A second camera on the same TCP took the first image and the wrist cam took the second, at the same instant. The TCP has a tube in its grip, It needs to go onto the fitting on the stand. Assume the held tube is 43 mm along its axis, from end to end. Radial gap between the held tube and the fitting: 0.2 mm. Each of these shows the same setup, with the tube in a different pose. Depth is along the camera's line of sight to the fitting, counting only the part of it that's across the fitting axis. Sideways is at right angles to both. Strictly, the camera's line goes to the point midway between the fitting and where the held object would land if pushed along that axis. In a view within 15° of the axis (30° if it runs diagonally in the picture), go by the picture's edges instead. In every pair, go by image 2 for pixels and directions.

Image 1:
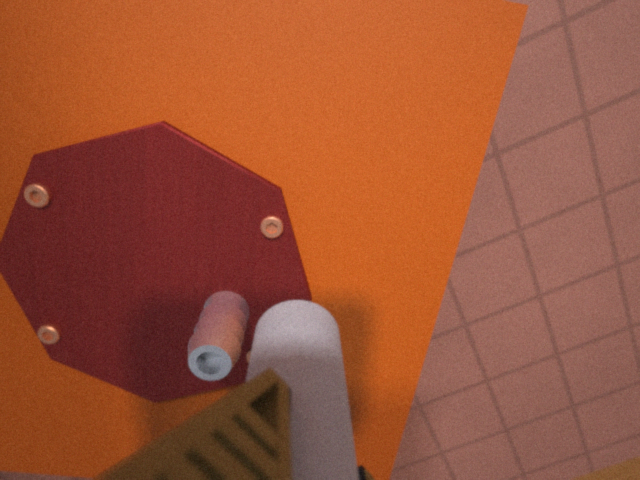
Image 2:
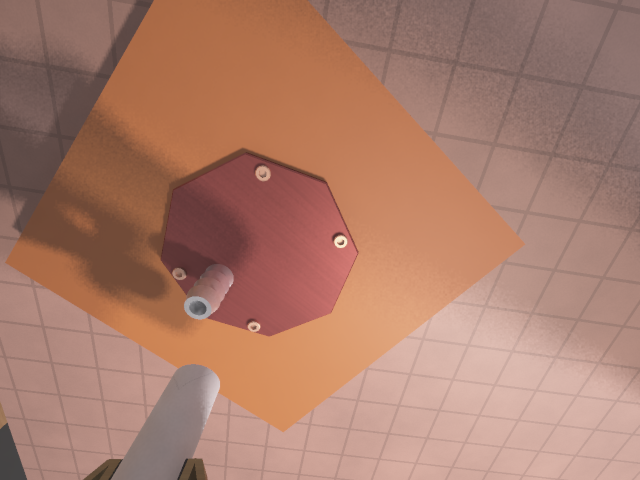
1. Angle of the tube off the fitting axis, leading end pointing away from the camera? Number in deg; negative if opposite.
0
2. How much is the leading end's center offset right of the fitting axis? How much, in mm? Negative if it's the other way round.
13.8
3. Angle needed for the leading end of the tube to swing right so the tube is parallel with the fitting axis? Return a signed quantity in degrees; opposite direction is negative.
0

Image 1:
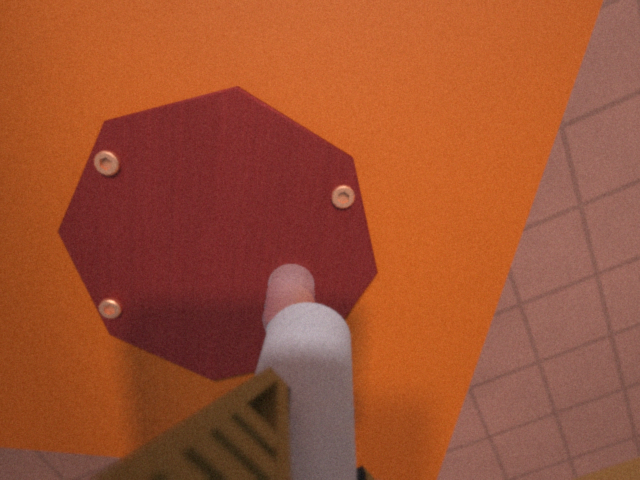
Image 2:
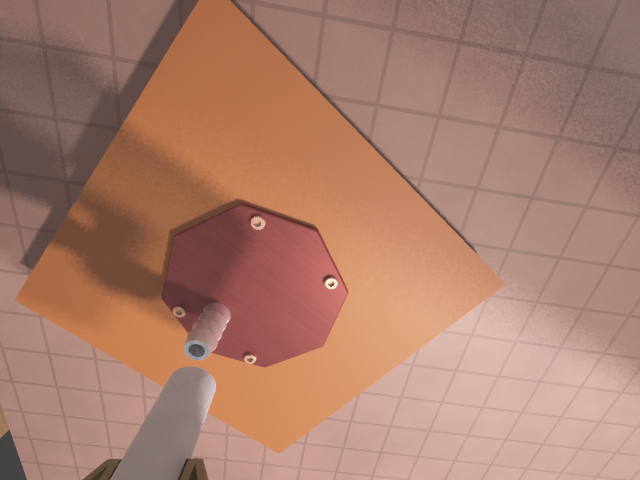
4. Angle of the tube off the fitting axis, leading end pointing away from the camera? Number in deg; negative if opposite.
4
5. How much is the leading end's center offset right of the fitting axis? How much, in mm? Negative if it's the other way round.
5.0
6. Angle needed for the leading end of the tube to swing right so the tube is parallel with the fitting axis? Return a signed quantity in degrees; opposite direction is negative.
1

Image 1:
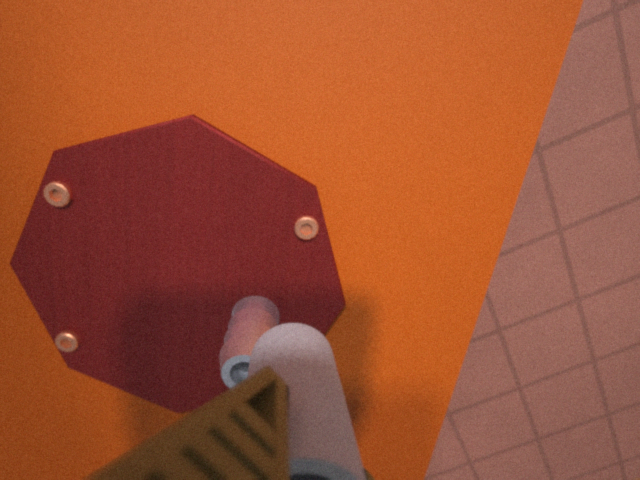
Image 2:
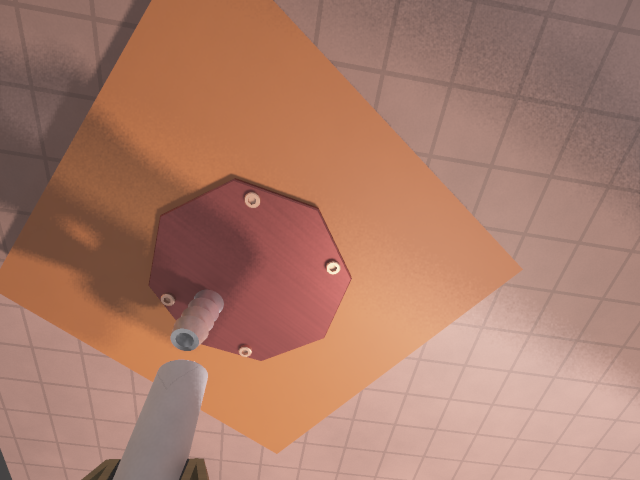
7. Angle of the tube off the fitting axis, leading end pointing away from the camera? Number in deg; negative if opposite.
-3
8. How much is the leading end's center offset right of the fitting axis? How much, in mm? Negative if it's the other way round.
6.2
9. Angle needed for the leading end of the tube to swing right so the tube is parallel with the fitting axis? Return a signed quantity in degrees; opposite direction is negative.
11

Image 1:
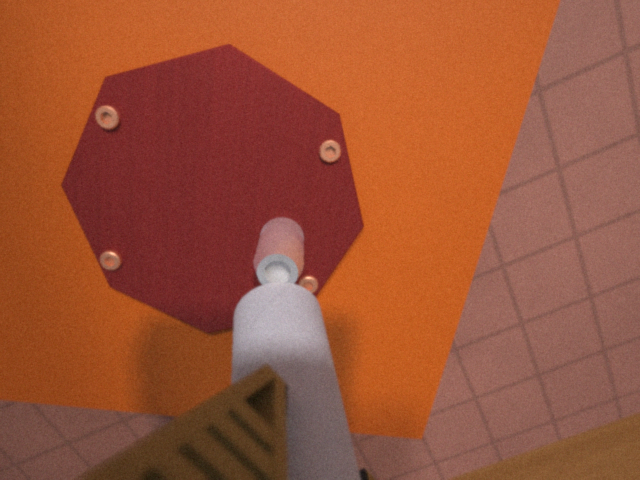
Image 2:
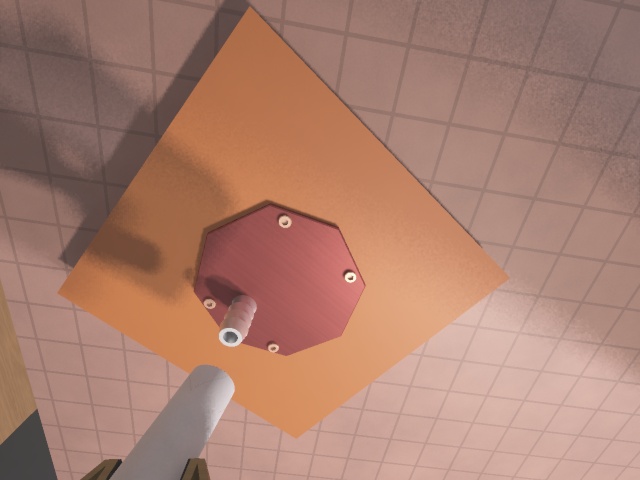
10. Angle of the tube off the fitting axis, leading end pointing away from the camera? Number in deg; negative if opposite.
-5
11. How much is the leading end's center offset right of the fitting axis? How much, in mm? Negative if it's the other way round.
0.7
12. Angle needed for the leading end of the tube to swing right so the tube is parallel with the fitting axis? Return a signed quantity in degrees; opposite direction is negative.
-10

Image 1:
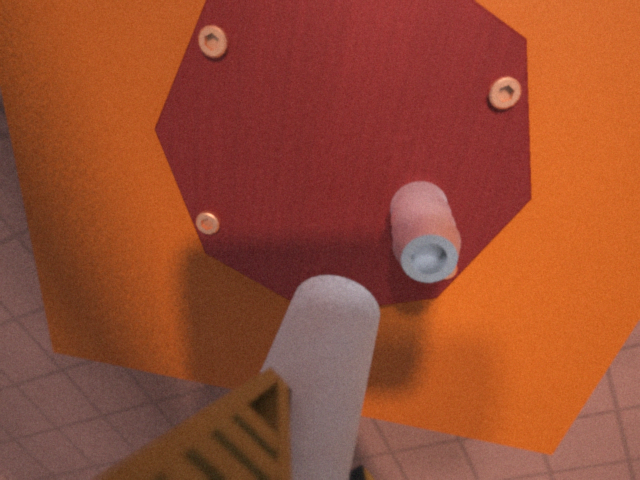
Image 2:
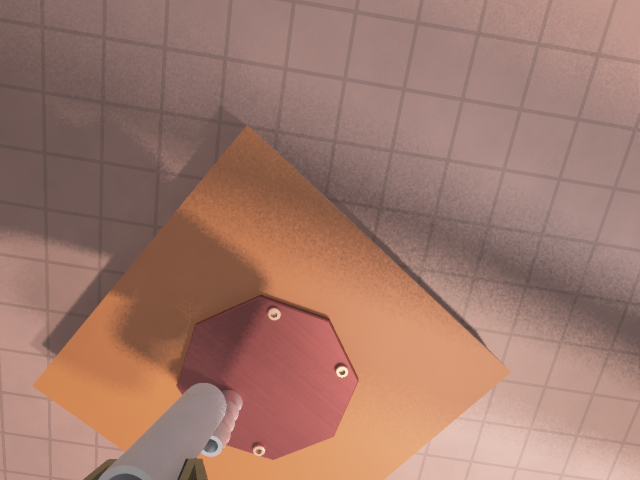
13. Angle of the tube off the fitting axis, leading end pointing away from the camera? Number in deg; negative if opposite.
9
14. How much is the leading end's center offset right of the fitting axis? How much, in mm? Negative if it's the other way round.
-9.3
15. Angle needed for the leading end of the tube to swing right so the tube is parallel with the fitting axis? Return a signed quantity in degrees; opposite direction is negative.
-7

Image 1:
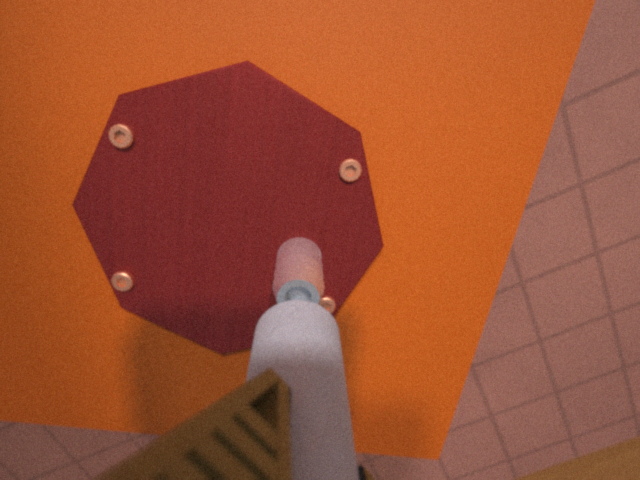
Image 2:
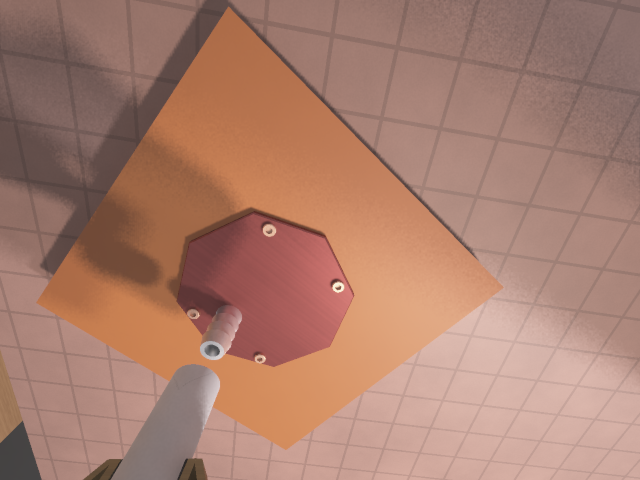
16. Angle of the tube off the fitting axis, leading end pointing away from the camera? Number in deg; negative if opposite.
0
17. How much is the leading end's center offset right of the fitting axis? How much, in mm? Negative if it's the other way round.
0.0
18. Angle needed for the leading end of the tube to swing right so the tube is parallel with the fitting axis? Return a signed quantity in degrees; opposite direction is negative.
0
